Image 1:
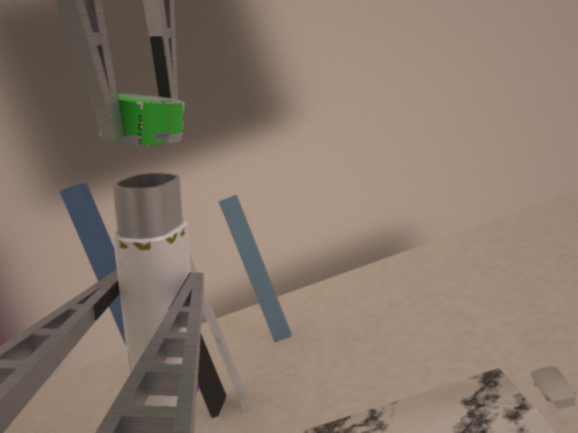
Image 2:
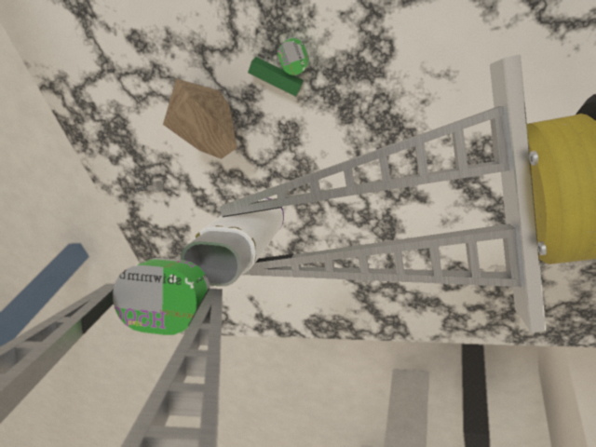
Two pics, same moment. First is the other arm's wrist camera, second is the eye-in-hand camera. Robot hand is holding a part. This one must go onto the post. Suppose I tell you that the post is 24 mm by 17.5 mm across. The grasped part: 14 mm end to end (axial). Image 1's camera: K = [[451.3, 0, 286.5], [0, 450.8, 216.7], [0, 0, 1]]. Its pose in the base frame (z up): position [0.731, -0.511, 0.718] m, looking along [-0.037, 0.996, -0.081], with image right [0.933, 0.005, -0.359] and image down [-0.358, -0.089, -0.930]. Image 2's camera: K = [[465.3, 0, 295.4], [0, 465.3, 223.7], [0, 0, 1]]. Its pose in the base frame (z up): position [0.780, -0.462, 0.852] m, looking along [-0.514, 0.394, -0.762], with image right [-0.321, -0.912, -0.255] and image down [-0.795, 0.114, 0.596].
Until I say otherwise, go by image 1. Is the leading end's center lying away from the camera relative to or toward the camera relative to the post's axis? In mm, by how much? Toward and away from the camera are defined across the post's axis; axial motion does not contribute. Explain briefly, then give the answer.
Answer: Image 1: leading end at (143, 138), post at (147, 180)
Image 2: leading end at (171, 290), post at (210, 264)
Let g be the gap along the axis, d the offset away from image 1's camera, and s the offset to the right in image 1
s ≈ -0.1 mm
In image 1 it looks 14.7 mm out along the axis: 0.98 g + 0.22 d = 14.7
In image 2 it looks 16.4 mm out along the axis: 0.44 g + 0.87 d - 0.23 s = 16.4
Solving: g = 12.2 mm, d = 12.7 mm
So: 12.7 mm away
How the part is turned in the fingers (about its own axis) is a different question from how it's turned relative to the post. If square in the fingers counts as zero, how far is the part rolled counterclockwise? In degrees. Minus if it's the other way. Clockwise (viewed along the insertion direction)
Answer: -1
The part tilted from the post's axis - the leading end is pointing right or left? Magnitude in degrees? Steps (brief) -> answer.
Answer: Leading end at (143, 138)
10 mm back along its center line: (144, 109)
If it were straight, that would be at (140, 108)
The difference has a component of 3.5 px right
At about 3.06 px/mm, that's 3.5 / 3.06 = 1.1 mm
Its back end leans asin(1.1 / 10) = 6° that way, so its leading end points left
So: 6° left
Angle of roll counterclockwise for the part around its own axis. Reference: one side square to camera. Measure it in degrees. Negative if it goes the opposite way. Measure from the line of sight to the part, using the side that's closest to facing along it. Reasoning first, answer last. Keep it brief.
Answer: Across its leading end, its midline runs from (113, 133) to (173, 143)
Square to the camera, that would run from (107, 135) to (177, 140)
So it's rolled about 31° clockwise
So: -31
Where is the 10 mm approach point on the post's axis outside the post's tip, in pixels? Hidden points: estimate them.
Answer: (144, 150)
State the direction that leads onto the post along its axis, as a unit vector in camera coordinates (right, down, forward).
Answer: [-0.01, 0.95, 0.31]
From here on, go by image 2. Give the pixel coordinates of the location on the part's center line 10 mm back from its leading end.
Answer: (158, 297)
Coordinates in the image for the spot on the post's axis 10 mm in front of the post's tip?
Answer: (201, 272)
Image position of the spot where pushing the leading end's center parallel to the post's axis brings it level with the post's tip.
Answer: (184, 278)
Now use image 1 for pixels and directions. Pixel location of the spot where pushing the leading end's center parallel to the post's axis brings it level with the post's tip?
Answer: (146, 172)
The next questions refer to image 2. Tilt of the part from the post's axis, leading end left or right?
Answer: Right
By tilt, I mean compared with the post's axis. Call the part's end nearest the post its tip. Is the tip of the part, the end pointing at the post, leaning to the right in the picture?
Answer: Yes
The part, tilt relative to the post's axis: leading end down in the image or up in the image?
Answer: Down
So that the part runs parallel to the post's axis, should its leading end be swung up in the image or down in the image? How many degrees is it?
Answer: 7° up
